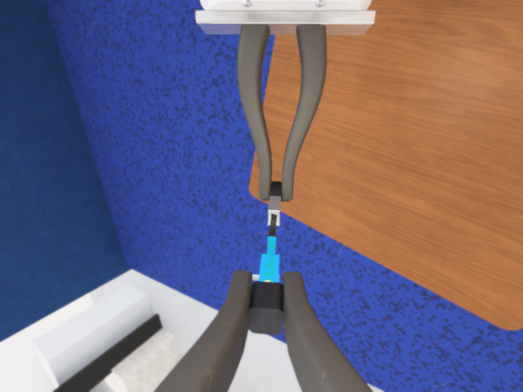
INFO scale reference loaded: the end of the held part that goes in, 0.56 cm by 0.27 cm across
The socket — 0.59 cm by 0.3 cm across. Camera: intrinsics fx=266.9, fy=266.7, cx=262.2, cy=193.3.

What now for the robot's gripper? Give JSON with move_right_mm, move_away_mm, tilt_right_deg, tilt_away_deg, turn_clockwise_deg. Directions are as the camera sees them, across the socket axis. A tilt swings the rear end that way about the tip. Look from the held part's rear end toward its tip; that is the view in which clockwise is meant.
{"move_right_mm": 0.0, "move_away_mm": 0.0, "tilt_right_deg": 0, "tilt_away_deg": 0, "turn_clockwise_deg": 0}

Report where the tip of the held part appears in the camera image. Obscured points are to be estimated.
(273, 224)

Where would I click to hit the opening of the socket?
(273, 218)

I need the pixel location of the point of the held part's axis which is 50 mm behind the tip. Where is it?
(266, 306)

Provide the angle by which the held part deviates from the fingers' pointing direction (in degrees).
15°

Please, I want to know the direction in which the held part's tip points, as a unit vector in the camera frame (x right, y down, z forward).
[0.08, -0.44, 0.90]

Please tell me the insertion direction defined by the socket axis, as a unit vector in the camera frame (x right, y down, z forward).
[0.08, -0.44, 0.90]

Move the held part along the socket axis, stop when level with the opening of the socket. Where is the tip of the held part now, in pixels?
(273, 218)

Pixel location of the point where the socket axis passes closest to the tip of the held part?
(273, 224)
